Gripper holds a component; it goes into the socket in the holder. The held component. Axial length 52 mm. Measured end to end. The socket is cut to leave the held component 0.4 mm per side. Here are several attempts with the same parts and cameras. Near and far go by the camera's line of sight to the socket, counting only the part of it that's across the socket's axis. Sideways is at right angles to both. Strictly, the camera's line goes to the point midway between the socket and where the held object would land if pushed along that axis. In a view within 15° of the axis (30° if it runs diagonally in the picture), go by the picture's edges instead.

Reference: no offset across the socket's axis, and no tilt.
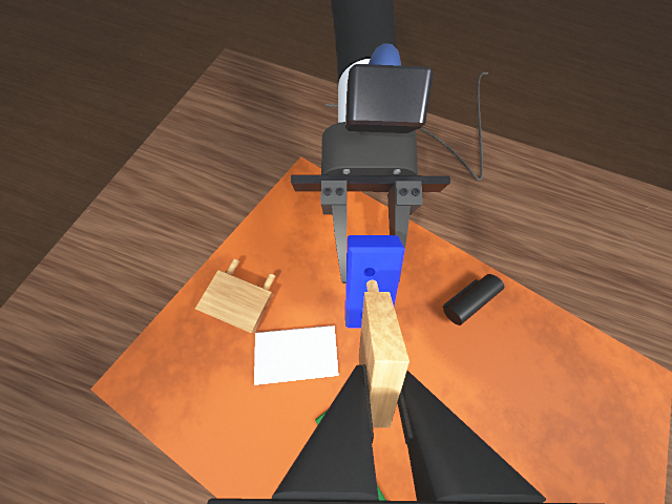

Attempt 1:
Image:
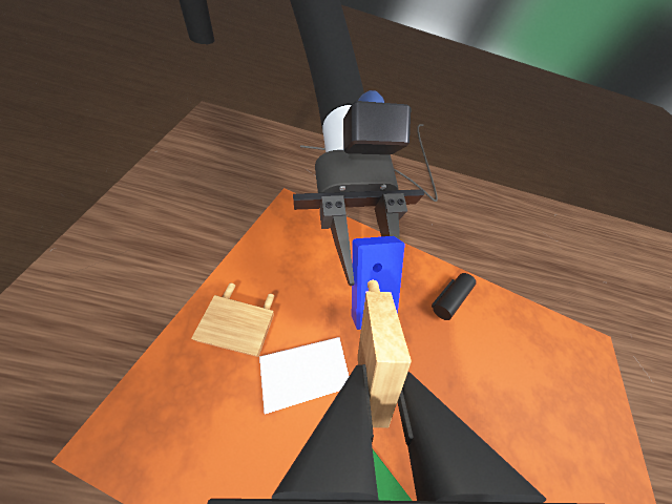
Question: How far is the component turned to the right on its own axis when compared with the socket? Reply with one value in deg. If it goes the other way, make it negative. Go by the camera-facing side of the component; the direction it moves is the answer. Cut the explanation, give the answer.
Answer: 2

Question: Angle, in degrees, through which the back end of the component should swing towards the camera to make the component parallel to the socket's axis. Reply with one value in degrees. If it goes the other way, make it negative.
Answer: 4
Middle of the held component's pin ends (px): (369, 307)
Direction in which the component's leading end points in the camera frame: [0.01, -0.52, 0.85]
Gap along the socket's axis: 22 mm

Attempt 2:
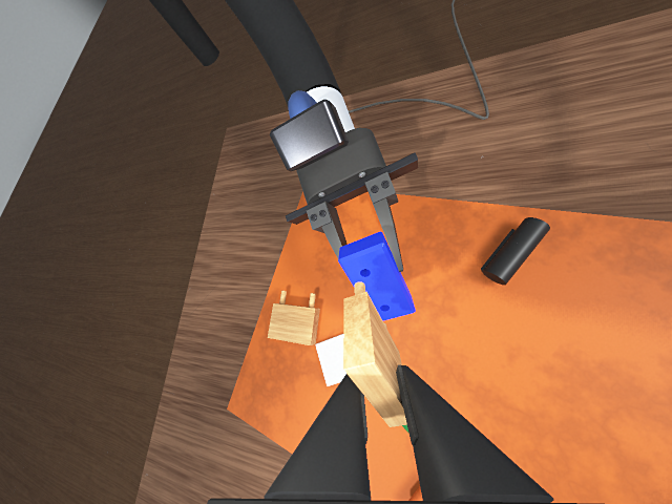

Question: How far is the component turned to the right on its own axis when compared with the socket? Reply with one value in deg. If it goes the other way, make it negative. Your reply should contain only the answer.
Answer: 2

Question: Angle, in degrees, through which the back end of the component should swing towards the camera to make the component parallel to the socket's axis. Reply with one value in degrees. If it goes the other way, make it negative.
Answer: -1
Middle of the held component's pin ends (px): (371, 306)
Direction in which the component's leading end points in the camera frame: [0.04, -0.54, 0.84]
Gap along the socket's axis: 23 mm

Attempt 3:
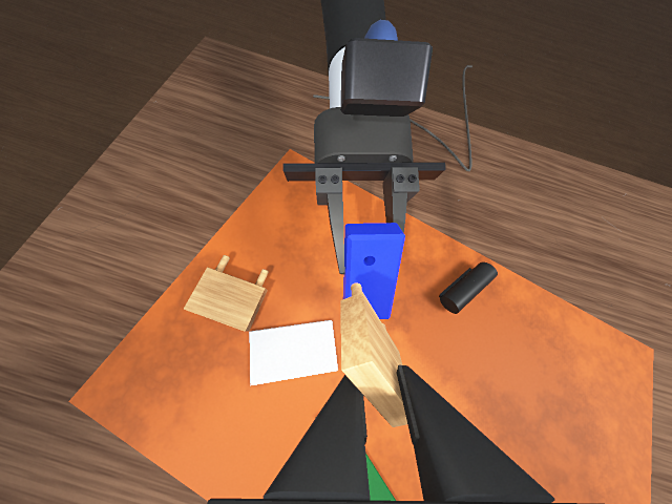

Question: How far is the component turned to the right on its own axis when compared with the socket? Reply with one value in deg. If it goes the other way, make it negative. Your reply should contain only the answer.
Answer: -28

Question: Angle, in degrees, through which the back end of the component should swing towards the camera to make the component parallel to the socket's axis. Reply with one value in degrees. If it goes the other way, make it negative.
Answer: -1
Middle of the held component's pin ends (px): (369, 307)
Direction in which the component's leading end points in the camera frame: [0.01, -0.52, 0.85]
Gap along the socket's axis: 11 mm

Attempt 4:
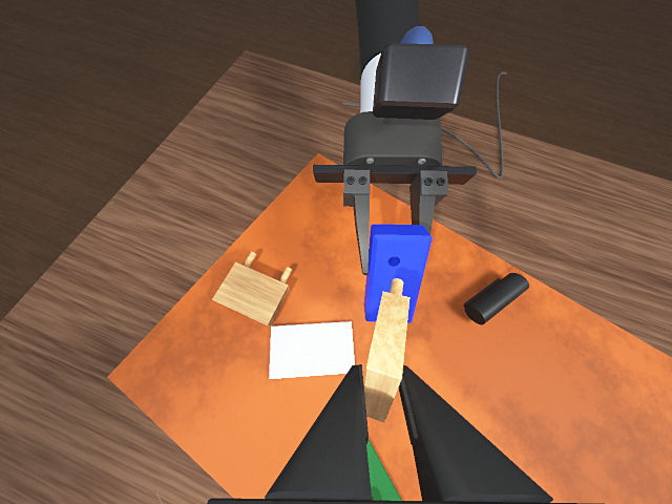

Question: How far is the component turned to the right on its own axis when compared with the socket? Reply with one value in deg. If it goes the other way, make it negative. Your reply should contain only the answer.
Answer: 0

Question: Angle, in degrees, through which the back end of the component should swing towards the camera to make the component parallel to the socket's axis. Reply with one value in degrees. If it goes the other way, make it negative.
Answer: 5
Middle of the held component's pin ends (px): (393, 303)
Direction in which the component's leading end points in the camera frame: [0.31, -0.61, 0.73]
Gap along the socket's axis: 12 mm

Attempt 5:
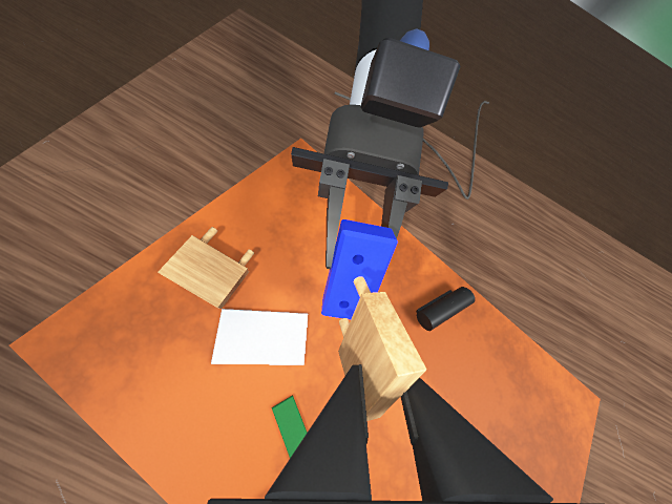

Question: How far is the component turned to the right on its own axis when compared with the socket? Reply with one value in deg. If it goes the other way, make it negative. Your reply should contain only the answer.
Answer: -1

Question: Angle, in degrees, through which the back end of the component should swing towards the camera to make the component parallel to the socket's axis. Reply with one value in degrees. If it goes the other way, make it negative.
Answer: 11
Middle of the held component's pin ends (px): (350, 301)
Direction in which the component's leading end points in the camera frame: [-0.25, -0.64, 0.73]
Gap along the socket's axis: 13 mm
